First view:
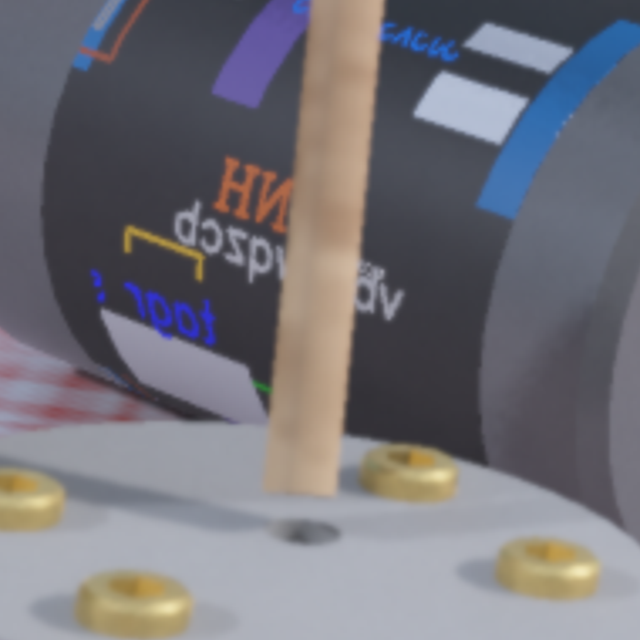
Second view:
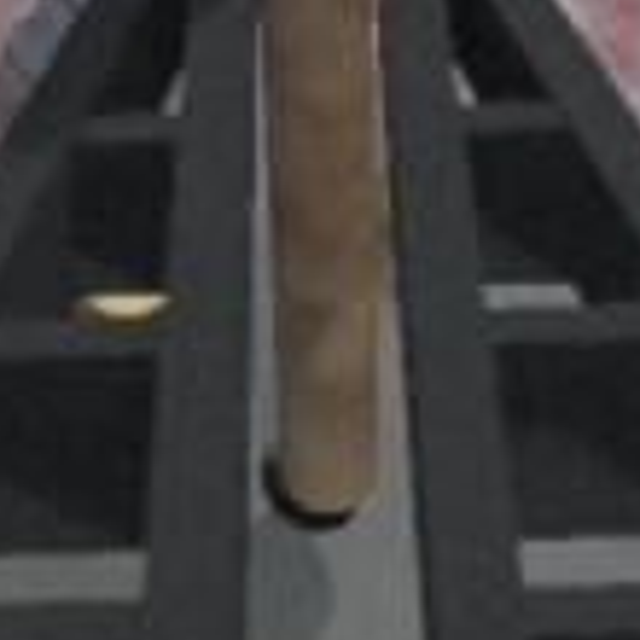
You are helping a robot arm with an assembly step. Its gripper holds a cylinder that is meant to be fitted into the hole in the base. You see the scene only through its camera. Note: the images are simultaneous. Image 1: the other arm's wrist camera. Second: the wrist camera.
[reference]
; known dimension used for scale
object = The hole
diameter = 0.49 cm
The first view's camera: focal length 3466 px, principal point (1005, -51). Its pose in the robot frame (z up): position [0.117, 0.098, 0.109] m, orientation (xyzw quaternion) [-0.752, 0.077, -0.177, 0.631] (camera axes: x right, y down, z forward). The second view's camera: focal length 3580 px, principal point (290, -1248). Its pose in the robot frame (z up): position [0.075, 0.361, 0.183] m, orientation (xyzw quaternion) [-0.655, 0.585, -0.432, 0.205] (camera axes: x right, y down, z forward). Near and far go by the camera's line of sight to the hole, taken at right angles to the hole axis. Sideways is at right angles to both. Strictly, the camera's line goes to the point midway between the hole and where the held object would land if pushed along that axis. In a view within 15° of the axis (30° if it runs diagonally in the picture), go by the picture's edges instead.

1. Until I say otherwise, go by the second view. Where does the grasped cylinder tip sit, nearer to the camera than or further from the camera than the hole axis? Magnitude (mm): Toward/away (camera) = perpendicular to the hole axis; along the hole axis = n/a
0.5 mm nearer

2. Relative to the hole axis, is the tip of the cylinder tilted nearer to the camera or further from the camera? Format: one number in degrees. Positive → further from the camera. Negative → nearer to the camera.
11

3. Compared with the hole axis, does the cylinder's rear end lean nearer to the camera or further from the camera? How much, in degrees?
11° nearer
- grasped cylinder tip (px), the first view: (298, 494)
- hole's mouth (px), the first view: (302, 531)
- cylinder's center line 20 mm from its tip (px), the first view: (330, 173)
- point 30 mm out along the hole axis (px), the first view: (371, 62)
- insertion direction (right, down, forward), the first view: [-0.17, 0.98, 0.14]
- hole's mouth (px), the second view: (311, 479)
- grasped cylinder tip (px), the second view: (329, 464)
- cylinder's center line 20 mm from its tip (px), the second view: (322, 200)
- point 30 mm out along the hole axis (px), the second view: (554, 99)
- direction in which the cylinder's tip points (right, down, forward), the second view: [0.02, 0.82, 0.57]
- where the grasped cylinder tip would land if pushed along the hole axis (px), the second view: (312, 491)
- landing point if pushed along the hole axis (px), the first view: (293, 531)
